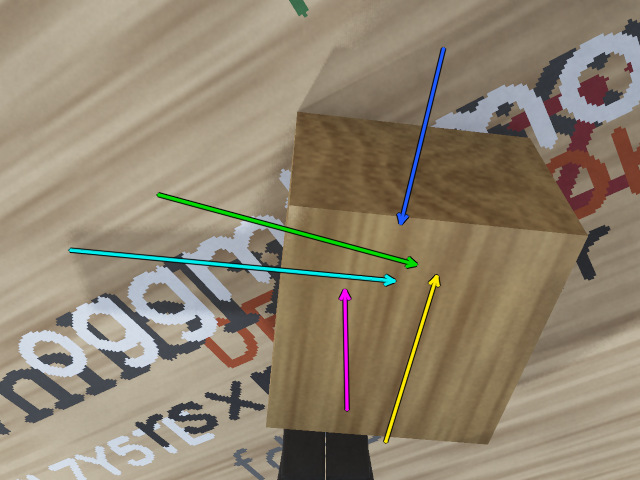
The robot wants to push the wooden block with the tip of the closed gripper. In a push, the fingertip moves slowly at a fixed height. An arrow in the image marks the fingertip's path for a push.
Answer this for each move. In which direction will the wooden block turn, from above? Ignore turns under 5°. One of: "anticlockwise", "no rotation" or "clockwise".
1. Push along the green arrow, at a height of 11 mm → clockwise
